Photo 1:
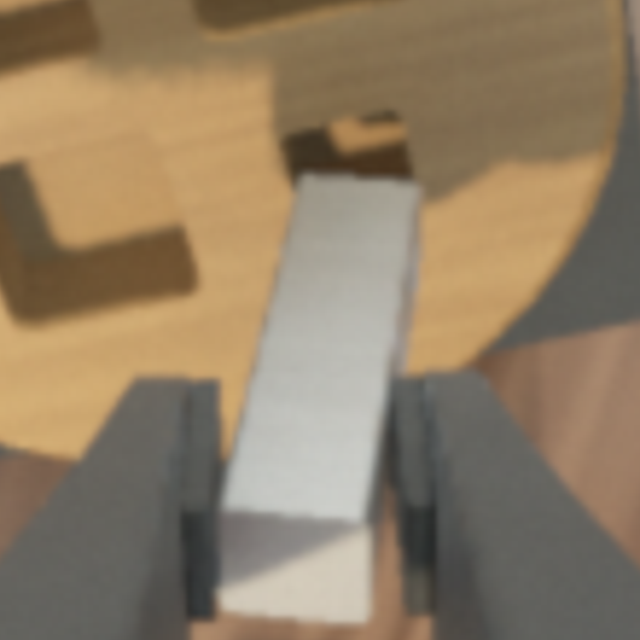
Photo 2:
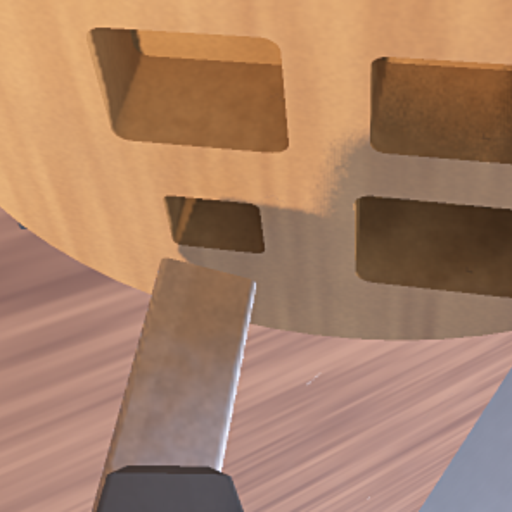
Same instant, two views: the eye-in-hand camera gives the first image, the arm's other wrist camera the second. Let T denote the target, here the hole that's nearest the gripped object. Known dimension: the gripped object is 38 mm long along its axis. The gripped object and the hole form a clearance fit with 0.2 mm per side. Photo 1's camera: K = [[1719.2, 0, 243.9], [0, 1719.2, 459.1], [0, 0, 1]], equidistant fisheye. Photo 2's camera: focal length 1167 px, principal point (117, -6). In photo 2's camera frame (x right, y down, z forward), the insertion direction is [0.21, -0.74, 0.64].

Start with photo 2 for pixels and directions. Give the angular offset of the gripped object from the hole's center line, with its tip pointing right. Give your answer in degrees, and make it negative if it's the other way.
2
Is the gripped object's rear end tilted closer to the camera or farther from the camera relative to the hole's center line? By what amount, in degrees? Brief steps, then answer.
Tip at (202, 298)
10 mm back along its center line: (184, 376)
If it were straight, that would be at (186, 386)
The difference has a component of 7.8 px closer to the camera
At about 3.89 px/mm, that's 7.8 / 3.89 = 2.0 mm
Its rear end leans asin(2.0 / 10) = 12° that way, so its tip points farther from the camera
Answer: 12° closer
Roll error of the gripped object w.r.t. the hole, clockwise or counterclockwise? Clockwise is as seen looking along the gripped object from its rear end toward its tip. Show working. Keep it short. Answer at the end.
Across its tip, its midline runs from (155, 286) to (249, 310)
Matched to the hole, that would run from (155, 292) to (250, 304)
So it's rolled about 12° clockwise
Answer: clockwise
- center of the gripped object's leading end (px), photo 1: (359, 230)
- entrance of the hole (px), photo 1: (350, 173)
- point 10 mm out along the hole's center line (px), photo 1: (360, 237)
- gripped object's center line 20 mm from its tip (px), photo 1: (328, 387)
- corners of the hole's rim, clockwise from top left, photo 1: (276, 136), (398, 108), (422, 210), (304, 236)
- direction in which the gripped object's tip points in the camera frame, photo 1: [0.17, -0.69, 0.70]
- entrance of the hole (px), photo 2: (214, 225)
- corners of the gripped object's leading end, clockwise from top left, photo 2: (161, 255), (257, 280), (241, 339), (150, 314)
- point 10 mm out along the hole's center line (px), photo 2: (200, 305)
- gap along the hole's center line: 9.1 mm
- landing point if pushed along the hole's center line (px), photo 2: (215, 225)
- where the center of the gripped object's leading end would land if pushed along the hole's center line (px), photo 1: (350, 172)
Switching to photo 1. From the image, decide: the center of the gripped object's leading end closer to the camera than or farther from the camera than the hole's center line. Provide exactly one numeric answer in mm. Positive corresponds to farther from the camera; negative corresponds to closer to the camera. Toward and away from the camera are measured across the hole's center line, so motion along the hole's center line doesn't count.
-0.1
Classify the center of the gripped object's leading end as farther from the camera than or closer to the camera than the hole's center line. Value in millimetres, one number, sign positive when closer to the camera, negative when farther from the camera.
0.1
